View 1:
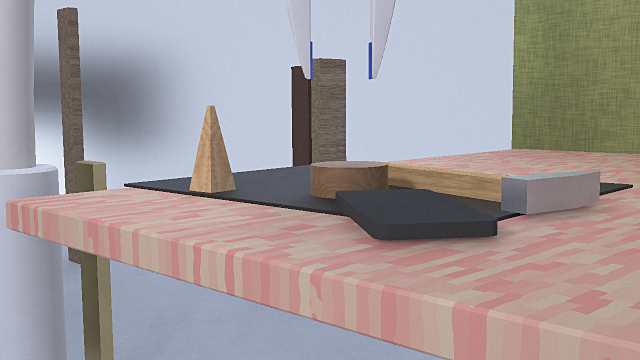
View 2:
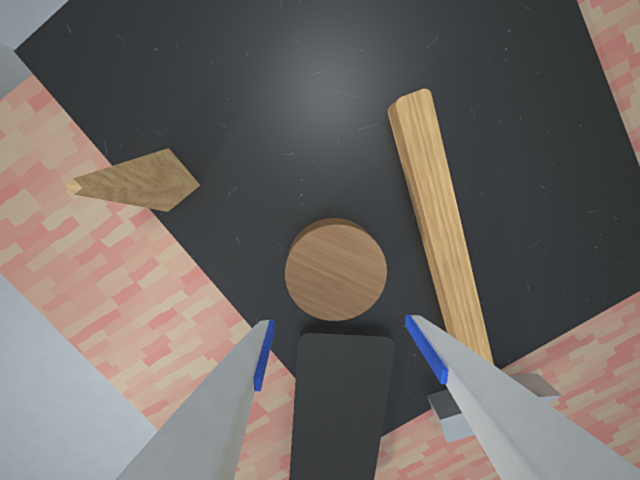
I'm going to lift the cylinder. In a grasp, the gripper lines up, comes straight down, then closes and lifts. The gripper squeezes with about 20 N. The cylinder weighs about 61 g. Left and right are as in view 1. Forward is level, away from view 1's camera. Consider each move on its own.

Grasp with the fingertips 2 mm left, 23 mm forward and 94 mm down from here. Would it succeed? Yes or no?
No

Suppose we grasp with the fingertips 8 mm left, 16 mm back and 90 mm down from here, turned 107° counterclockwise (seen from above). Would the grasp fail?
Yes

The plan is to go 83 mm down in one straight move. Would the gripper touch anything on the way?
Yes.

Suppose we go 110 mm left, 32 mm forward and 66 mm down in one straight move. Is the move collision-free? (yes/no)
no

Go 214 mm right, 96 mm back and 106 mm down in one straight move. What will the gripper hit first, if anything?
The hammer
